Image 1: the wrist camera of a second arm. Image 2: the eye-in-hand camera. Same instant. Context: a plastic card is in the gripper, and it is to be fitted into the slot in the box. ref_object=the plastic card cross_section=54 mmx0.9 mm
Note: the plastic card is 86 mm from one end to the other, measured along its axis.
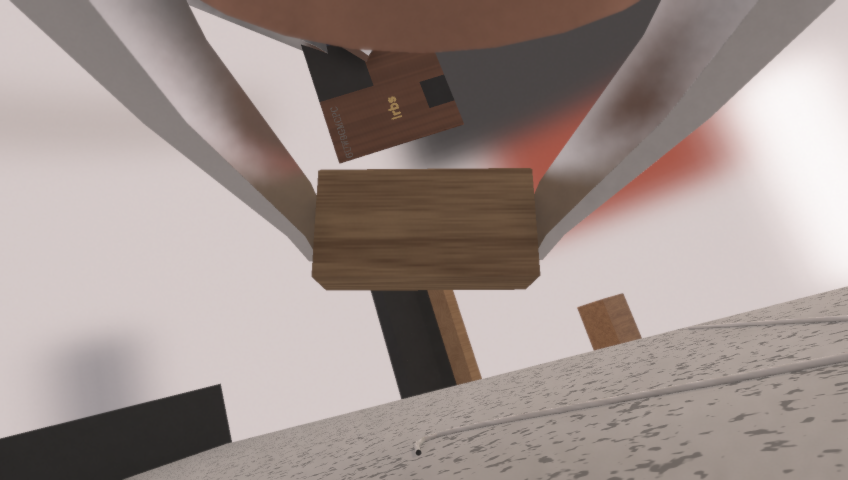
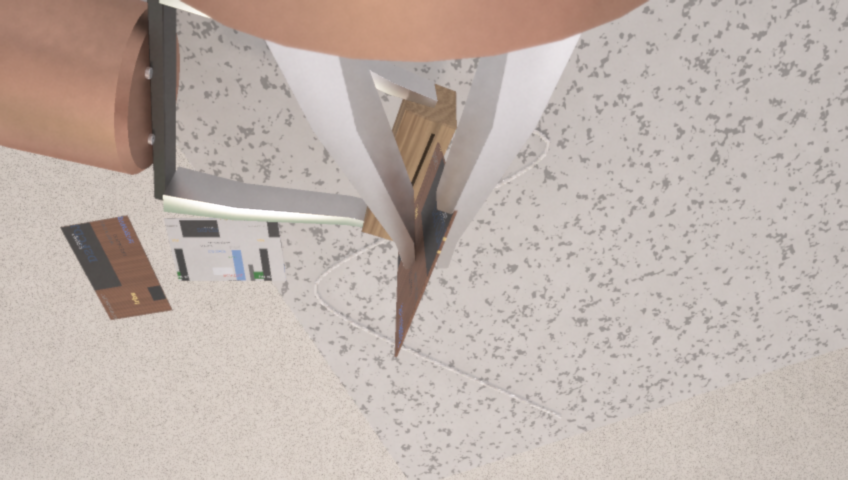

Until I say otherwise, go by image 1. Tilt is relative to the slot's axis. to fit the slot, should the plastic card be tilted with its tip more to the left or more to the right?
left

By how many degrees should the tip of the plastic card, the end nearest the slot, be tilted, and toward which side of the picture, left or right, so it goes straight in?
19° to the left

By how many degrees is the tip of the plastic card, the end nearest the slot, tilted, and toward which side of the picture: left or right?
19° to the right

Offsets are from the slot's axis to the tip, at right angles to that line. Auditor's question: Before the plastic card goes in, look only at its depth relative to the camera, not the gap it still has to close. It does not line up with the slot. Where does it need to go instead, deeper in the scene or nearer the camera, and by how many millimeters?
Nearer the camera, 2 mm

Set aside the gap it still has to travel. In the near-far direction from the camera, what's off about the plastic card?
It's too far from the camera.

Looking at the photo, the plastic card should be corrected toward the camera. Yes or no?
Yes

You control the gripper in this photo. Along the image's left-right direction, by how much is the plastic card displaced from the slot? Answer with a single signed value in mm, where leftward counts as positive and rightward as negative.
+4 mm

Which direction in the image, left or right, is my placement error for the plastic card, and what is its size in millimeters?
Left, 4 mm

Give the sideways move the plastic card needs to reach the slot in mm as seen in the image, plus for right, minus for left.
+4 mm
